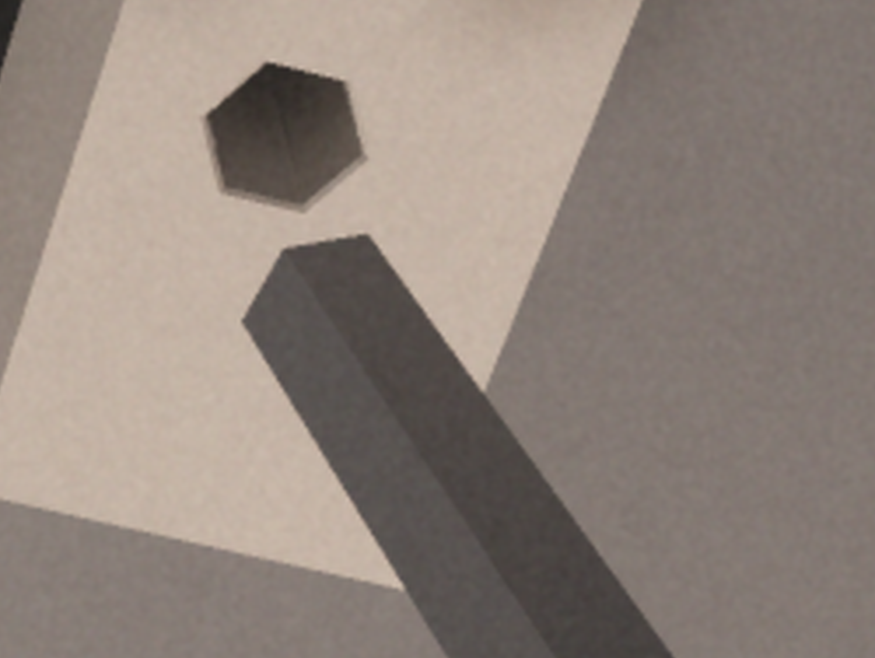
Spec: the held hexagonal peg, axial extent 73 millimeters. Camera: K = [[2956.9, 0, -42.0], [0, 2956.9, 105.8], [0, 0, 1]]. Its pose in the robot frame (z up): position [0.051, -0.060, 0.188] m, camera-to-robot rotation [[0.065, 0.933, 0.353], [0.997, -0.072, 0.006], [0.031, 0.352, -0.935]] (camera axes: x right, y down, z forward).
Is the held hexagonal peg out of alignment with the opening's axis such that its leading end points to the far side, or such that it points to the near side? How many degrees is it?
5° to the near side
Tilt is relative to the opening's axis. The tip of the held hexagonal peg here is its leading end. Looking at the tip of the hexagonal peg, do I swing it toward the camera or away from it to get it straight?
Away
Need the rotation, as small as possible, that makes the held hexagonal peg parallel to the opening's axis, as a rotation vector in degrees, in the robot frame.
[13, -3, -1]
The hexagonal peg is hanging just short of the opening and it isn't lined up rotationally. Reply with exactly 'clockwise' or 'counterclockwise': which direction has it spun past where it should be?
counterclockwise
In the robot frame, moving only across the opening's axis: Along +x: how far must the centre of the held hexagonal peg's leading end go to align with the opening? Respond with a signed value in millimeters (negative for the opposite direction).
0
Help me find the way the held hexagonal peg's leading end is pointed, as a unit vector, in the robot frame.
[-0.13, -0.19, -0.97]
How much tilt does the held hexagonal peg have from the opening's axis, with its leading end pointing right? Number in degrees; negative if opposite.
-12
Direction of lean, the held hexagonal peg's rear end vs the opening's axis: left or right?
right
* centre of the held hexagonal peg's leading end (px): [325, 306]
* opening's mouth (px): [285, 136]
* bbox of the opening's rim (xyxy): [208, 66, 362, 205]
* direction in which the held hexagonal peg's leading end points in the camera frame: [-0.23, -0.45, 0.86]
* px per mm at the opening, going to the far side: 16.4
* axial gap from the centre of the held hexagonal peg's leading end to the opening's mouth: 18 mm
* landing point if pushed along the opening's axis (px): [284, 138]
